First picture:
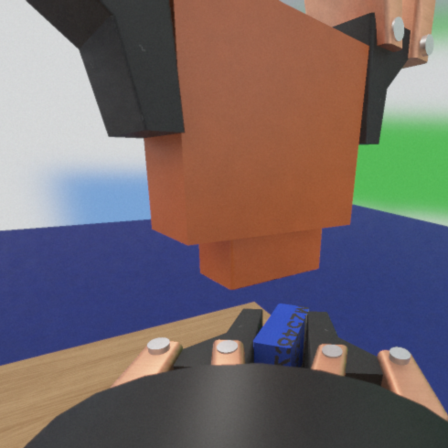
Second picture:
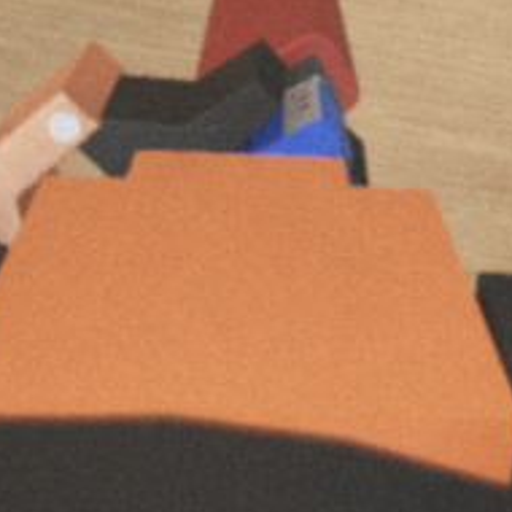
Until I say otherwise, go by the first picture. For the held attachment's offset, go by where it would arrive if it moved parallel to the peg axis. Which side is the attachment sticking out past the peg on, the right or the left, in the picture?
left

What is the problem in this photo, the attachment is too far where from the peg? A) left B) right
A

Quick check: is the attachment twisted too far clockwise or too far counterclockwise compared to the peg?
clockwise

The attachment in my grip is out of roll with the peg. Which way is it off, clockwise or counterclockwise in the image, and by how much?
Clockwise, by 34°.
